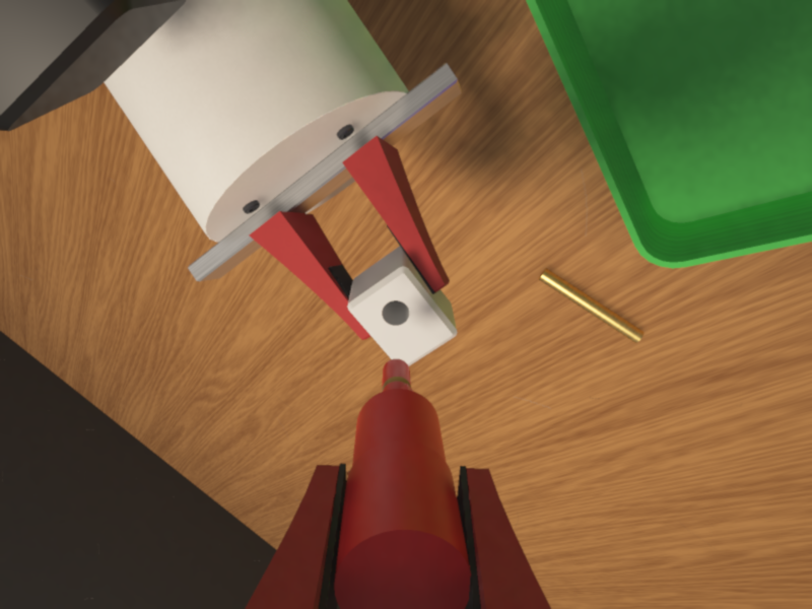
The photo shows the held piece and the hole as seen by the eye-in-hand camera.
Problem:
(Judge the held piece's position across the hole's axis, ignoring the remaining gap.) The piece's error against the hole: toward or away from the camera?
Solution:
Away
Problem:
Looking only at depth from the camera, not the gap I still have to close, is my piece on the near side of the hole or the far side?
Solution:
It's on the far side.
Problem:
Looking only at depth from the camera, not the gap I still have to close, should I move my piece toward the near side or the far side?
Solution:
Toward the near side.
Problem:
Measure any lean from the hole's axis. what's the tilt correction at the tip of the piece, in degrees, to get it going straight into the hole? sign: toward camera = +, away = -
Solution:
+7°
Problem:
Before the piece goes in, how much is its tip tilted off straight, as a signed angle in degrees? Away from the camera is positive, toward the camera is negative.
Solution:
+7°
